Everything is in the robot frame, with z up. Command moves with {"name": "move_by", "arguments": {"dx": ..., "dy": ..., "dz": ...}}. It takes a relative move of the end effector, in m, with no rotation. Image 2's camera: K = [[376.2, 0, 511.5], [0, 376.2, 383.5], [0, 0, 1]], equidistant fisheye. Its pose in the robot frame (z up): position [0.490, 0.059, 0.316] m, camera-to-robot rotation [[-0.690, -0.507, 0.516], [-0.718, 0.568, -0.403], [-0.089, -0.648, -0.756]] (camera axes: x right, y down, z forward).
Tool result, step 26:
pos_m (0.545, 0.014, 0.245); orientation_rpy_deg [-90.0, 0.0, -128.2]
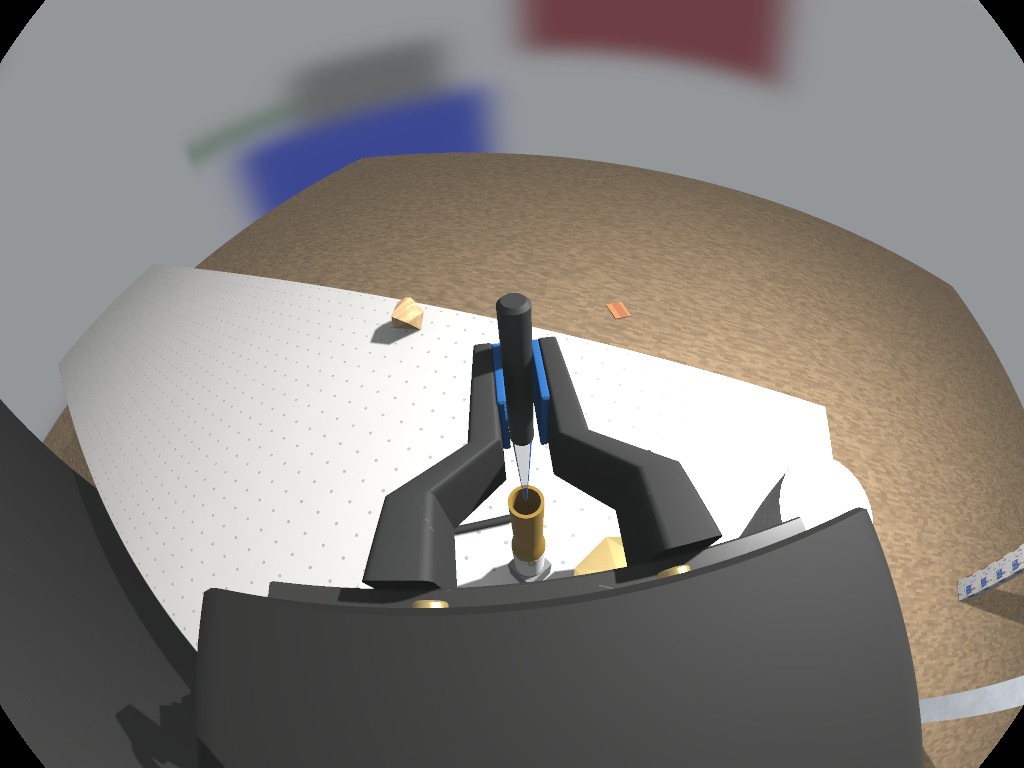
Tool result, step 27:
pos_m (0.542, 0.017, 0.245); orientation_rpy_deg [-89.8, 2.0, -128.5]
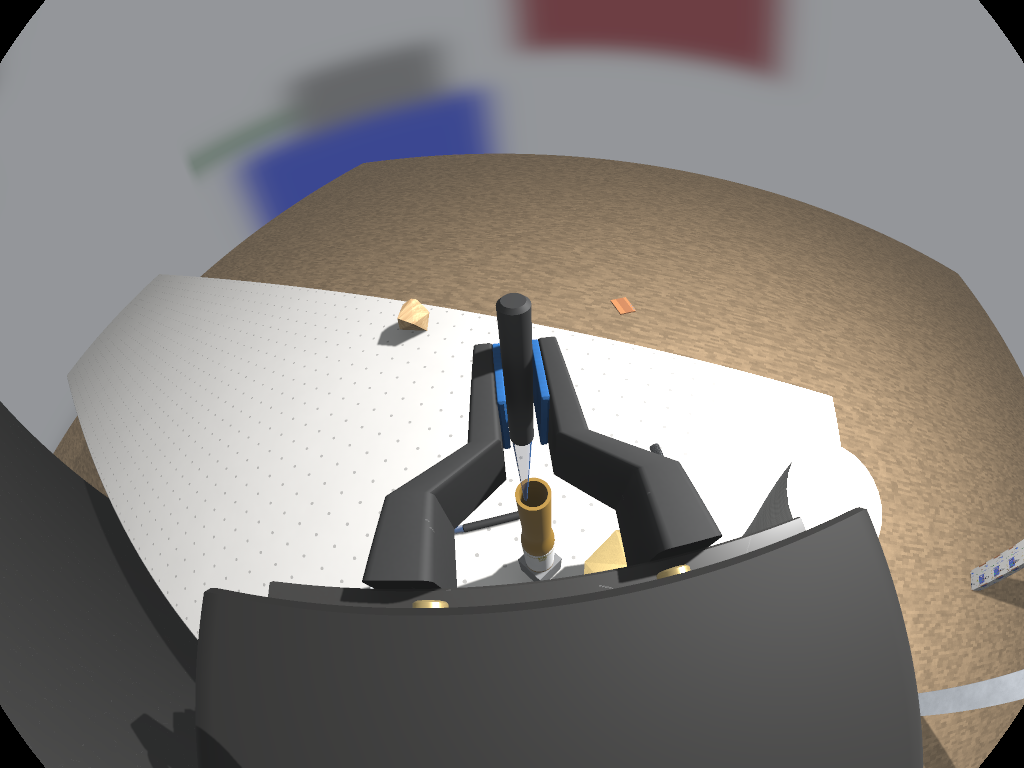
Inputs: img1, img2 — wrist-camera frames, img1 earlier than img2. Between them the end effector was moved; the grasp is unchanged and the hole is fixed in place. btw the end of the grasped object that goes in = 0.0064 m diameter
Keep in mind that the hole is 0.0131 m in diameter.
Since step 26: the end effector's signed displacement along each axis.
(-0.003, 0.003, 0.000)
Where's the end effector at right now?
(0.542, 0.017, 0.245)
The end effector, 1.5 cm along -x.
{"name": "move_by", "arguments": {"dx": -0.015, "dy": 0.000, "dz": 0.000}}
